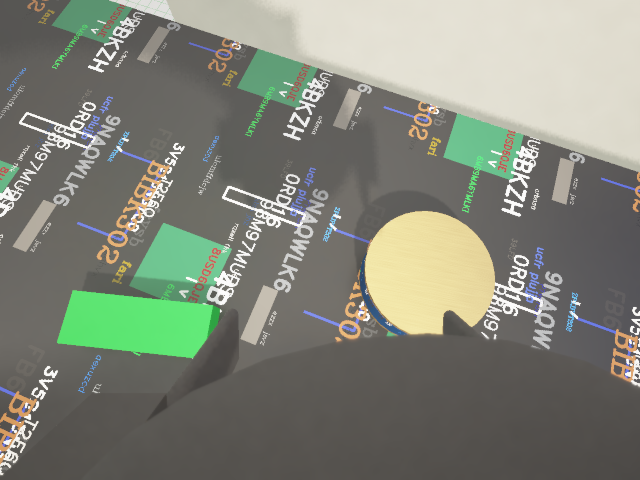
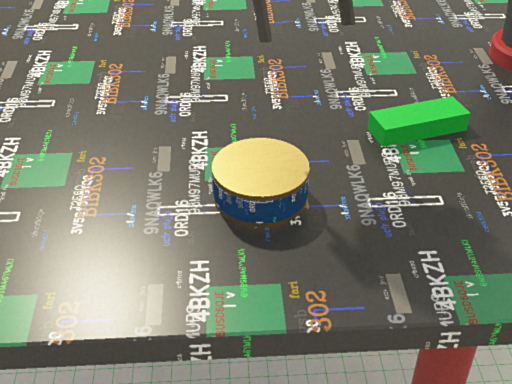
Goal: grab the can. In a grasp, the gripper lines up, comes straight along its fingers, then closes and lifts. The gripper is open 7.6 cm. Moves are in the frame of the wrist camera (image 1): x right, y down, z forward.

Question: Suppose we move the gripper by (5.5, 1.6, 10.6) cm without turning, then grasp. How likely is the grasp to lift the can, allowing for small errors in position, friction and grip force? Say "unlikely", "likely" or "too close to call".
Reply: unlikely

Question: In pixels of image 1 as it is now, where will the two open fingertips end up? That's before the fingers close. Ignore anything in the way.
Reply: (357, 317) and (471, 318)

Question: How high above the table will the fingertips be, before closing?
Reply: 2.2 cm

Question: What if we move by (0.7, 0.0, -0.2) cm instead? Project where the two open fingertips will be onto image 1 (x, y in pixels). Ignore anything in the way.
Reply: (258, 336) and (463, 337)

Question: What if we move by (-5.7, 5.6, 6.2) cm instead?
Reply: (159, 407) and (299, 408)

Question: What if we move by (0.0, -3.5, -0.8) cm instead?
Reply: (234, 241) and (448, 243)
